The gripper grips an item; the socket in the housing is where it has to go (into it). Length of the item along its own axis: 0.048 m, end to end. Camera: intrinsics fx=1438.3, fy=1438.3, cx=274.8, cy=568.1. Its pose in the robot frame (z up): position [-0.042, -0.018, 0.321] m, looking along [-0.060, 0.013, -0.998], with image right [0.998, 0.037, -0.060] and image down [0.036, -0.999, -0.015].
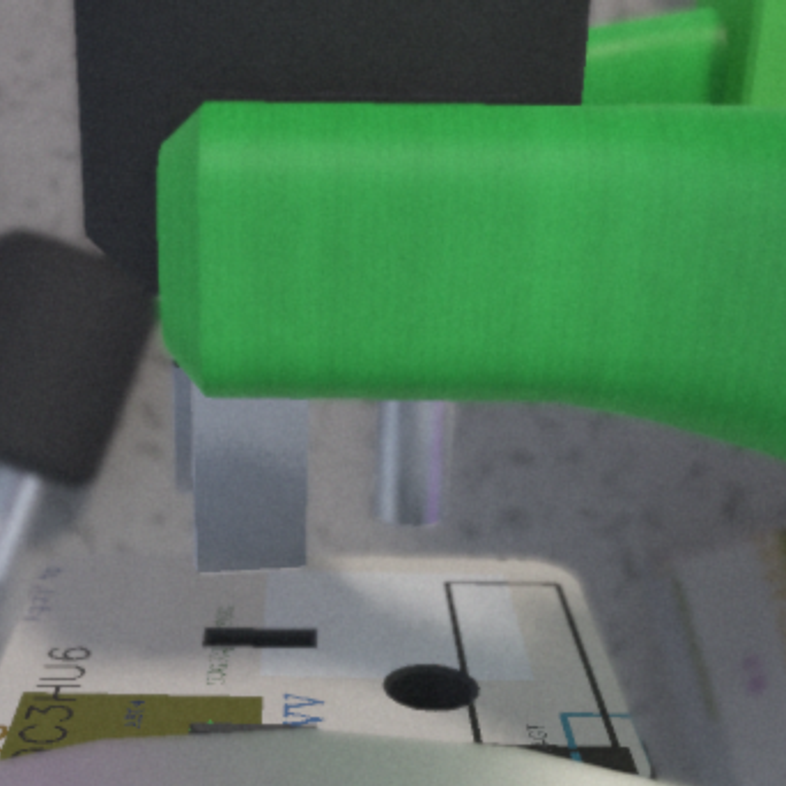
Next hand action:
Turn the item 10 degrees clockwise, as seen from its tail end. Move the item 1.5 mm to the right and 2.6 mm nearer to the camera. Then push it straight in.
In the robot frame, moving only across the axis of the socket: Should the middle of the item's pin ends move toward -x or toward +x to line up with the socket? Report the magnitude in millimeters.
+x, 1.6 mm
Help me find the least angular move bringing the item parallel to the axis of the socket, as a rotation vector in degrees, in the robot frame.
[0, 0, 0]
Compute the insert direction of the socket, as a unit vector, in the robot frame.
[0.00, -0.90, -0.43]
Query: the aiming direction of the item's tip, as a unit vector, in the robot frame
[0.00, -0.90, -0.43]
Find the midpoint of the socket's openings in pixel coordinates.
[337, 685]
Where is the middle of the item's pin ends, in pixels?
[317, 523]
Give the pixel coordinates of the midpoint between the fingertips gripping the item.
[192, 184]
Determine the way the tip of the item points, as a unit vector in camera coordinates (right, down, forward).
[-0.01, 0.91, 0.42]
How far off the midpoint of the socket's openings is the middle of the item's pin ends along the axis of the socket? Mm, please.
10.0 mm
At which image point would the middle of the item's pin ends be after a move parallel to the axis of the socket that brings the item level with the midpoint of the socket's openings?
[314, 665]
